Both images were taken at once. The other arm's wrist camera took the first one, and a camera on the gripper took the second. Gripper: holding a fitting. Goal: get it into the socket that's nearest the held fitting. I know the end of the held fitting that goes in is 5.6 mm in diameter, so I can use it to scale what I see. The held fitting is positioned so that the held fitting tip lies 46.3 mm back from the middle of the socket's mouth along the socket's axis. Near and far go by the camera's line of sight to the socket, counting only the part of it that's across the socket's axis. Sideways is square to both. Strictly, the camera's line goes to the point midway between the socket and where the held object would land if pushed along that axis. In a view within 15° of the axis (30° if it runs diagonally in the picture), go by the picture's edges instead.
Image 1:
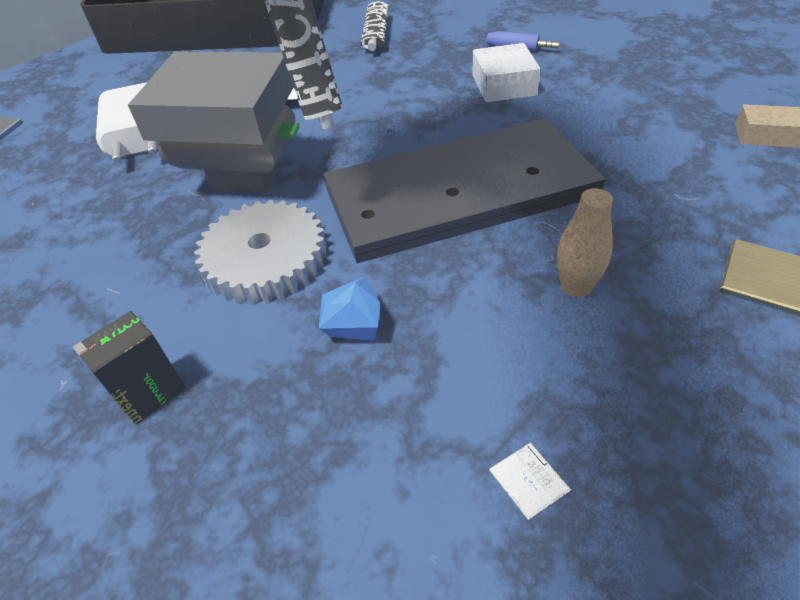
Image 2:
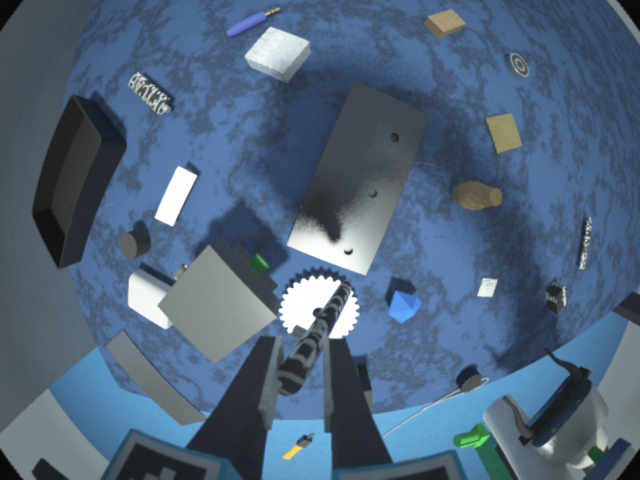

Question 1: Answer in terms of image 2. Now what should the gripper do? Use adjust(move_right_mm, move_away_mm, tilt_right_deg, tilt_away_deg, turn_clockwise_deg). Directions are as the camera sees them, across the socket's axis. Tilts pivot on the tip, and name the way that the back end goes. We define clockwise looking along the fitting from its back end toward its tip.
adjust(9.5, -5.7, 16, 7, 0)
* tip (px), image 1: (328, 126)
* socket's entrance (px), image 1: (368, 214)
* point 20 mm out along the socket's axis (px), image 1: (363, 178)
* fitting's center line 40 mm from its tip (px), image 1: (294, 20)
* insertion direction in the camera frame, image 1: [0.07, 0.67, 0.74]
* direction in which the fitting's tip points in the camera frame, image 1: [0.24, 0.81, 0.54]
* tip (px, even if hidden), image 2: (344, 290)
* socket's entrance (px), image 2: (348, 251)
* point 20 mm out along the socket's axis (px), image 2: (352, 259)
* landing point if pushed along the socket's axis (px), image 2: (337, 263)
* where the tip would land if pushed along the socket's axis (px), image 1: (344, 215)

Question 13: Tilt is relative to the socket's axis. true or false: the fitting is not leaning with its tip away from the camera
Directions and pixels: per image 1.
true

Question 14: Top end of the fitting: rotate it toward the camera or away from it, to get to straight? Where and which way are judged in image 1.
Toward
